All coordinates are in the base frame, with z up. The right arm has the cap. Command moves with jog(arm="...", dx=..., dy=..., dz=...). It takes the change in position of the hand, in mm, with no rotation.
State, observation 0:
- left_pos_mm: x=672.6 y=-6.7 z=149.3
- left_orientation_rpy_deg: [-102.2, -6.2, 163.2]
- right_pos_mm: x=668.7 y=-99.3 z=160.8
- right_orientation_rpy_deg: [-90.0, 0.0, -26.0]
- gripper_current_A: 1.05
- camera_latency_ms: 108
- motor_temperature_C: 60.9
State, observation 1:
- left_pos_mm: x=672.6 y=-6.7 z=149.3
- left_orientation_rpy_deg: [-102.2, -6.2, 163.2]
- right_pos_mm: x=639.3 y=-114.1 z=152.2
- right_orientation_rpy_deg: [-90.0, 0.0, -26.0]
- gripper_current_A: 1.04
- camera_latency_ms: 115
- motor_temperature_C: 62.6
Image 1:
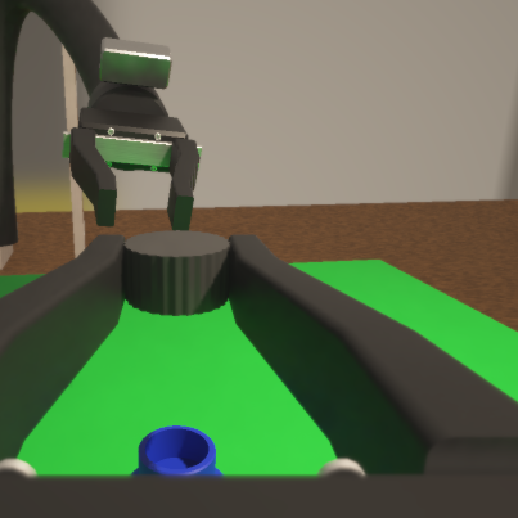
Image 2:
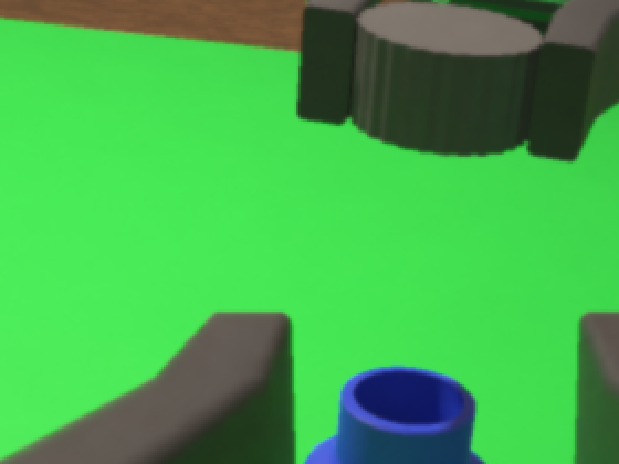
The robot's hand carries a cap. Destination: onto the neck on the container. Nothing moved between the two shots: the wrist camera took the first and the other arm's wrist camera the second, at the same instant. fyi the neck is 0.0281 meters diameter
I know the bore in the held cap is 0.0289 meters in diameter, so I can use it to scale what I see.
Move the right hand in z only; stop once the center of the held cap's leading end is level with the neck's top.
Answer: jog(arm="right", dx=0.0, dy=0.0, dz=-58.1)
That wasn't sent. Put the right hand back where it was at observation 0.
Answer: jog(arm="right", dx=29.4, dy=14.8, dz=8.6)
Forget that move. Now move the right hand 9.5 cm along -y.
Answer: jog(arm="right", dx=0.0, dy=-95.0, dz=0.0)
